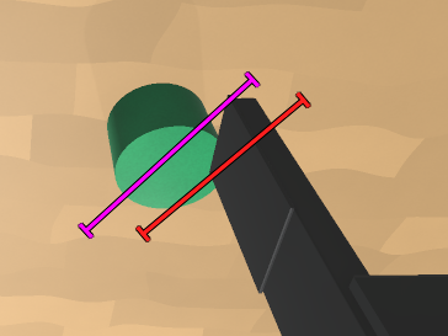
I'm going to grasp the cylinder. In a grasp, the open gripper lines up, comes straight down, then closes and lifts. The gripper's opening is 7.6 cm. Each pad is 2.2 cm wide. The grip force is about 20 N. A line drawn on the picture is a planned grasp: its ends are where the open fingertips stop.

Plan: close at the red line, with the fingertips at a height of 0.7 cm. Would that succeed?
No
